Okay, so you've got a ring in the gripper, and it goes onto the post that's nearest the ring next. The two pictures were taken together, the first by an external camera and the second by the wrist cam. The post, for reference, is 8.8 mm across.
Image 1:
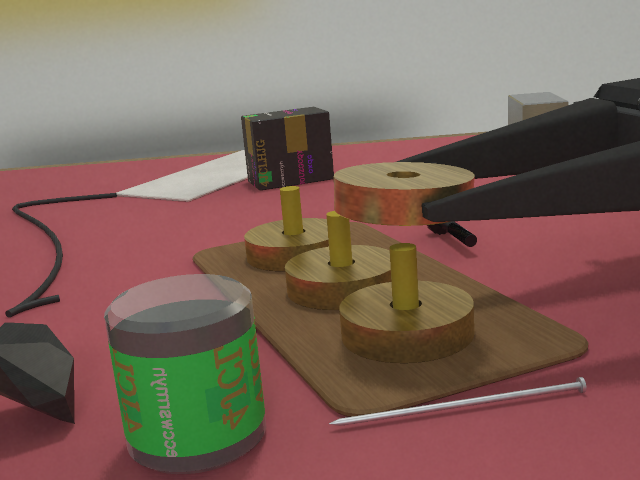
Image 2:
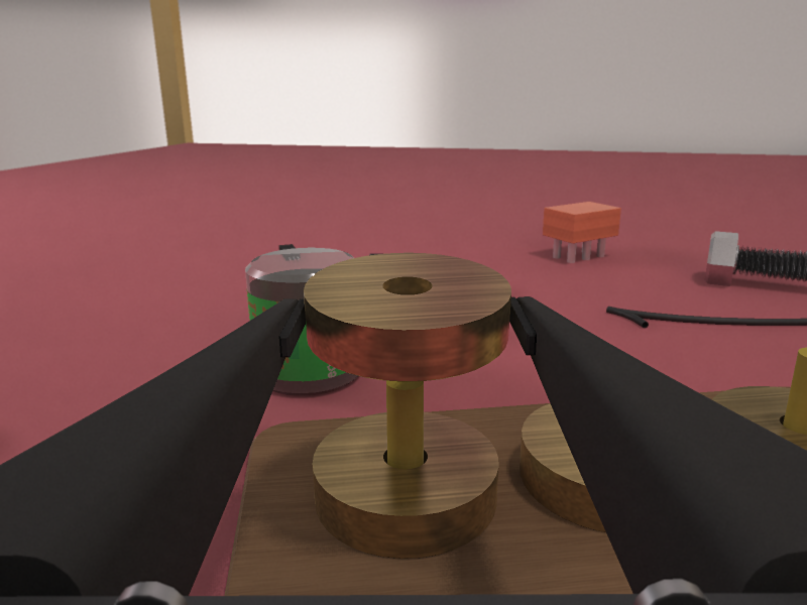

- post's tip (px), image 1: [402, 247]
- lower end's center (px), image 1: [403, 208]
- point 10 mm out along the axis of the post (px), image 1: [401, 218]
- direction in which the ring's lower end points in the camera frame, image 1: [0.02, 0.96, 0.28]
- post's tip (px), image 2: [404, 381]
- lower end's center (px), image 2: [407, 331]
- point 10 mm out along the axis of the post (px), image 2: [404, 341]
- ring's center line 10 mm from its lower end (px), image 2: [407, 290]
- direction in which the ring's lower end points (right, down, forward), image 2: [0.00, 0.92, 0.38]
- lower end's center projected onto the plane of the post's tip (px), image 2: [407, 383]
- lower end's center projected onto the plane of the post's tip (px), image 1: [405, 245]
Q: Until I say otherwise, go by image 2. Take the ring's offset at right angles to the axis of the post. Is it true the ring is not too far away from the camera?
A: Yes
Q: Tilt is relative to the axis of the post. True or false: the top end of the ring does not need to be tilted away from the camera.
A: False
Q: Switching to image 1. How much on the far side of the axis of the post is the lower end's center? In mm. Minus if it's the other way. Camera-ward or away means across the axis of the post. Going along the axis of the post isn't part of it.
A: 1.0
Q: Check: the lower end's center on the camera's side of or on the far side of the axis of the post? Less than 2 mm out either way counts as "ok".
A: ok
